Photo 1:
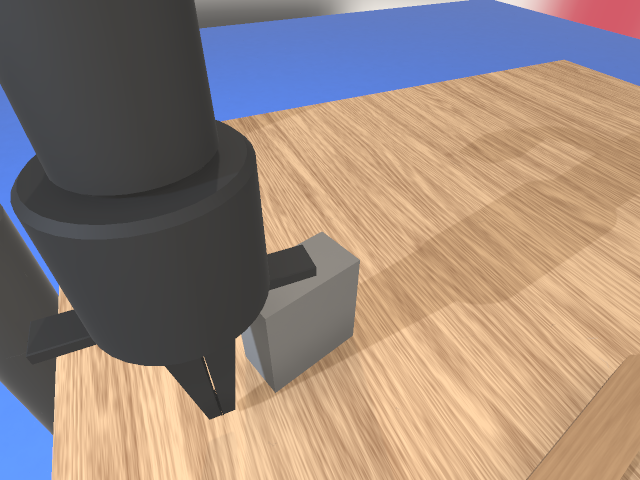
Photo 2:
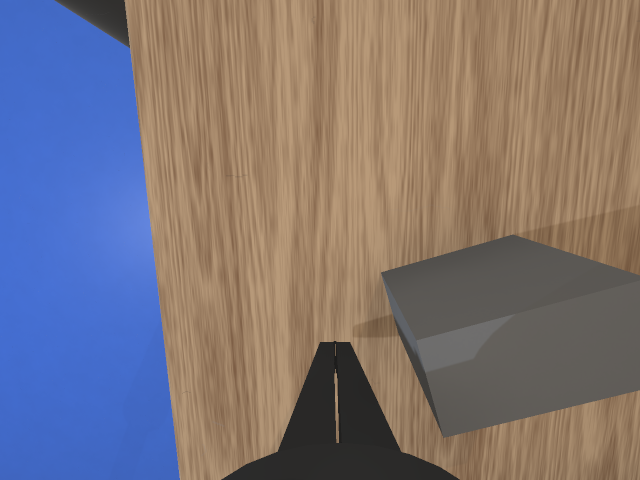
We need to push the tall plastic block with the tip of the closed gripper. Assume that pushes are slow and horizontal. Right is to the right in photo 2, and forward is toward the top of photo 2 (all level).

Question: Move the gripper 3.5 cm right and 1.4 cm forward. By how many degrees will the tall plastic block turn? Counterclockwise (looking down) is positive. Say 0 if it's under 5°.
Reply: 0
